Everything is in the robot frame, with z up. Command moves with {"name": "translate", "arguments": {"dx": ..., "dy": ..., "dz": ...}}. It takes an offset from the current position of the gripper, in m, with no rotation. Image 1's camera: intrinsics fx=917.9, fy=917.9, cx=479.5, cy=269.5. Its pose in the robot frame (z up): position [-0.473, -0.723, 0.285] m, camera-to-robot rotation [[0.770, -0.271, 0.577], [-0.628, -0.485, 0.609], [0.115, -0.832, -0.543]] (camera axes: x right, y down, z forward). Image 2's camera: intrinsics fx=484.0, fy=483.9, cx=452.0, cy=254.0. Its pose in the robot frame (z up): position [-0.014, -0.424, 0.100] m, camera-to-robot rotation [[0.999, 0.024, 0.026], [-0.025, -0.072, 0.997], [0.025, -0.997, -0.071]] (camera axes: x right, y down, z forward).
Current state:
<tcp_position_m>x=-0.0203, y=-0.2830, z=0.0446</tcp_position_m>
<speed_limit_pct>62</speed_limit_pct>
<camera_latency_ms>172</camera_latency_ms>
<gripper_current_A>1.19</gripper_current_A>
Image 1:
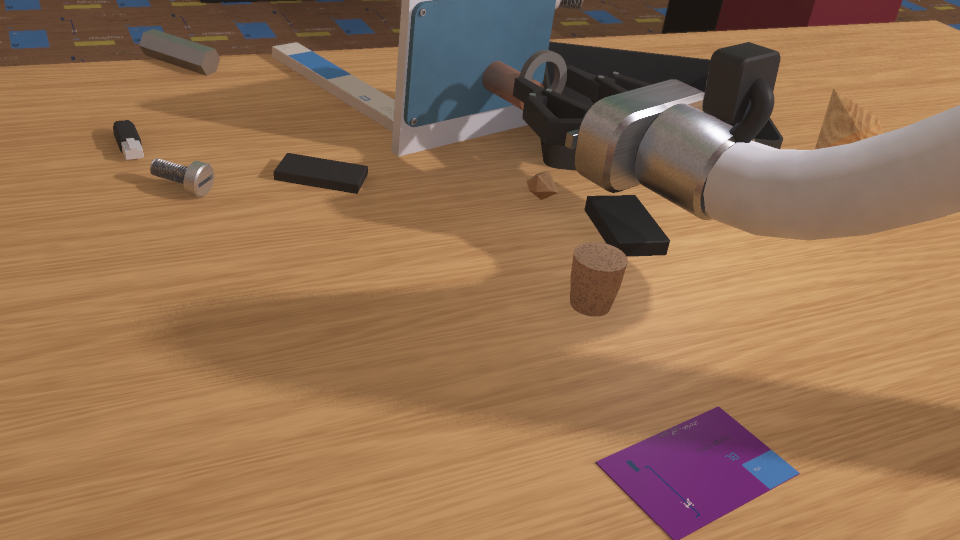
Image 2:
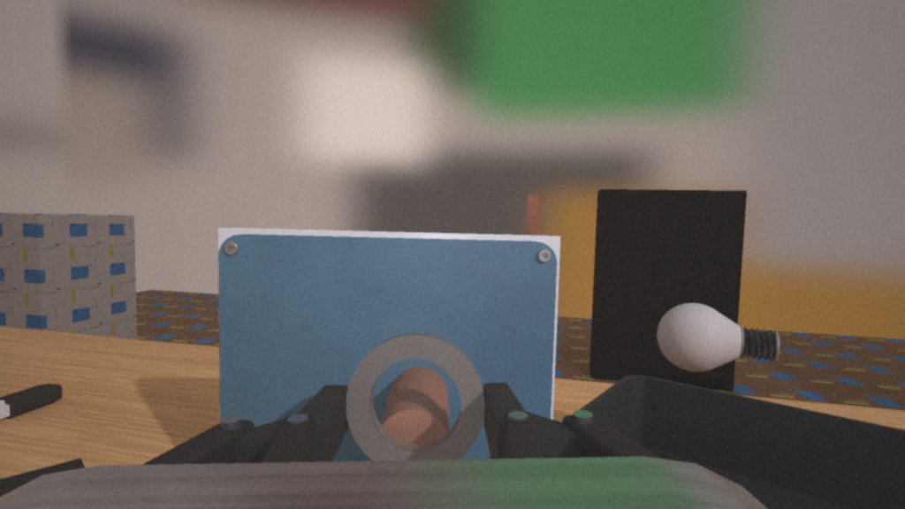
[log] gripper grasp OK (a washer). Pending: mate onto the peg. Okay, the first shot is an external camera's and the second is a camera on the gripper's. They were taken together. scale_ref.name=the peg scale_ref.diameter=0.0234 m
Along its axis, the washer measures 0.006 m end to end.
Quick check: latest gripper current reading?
1.19 A
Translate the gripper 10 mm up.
{"name": "translate", "arguments": {"dx": 0.0000, "dy": 0.0000, "dz": 0.0100}}
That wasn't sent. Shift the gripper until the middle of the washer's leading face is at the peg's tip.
{"name": "translate", "arguments": {"dx": -0.0012, "dy": 0.0035, "dz": -0.0162}}
